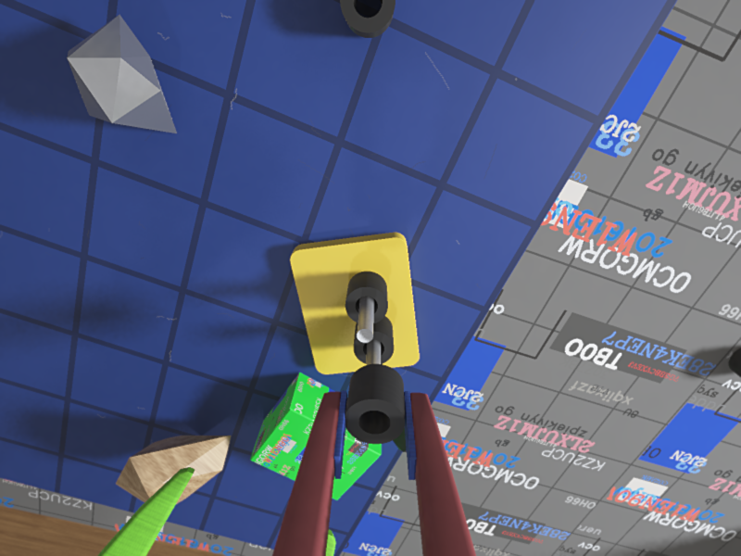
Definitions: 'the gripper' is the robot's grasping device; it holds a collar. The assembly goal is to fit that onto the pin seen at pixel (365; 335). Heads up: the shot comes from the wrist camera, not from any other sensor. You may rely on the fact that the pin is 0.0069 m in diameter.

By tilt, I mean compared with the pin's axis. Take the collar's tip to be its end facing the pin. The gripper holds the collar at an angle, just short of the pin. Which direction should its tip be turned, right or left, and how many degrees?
Left, 2 degrees

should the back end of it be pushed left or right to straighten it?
right

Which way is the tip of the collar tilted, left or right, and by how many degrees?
Right, 2 degrees

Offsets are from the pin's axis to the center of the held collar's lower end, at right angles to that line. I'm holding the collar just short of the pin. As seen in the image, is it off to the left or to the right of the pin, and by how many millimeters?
To the right, 5 mm

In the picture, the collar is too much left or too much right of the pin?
Too much right

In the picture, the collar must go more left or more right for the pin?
More left

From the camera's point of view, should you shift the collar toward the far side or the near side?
The near side

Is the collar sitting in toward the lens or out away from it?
out

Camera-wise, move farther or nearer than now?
Nearer
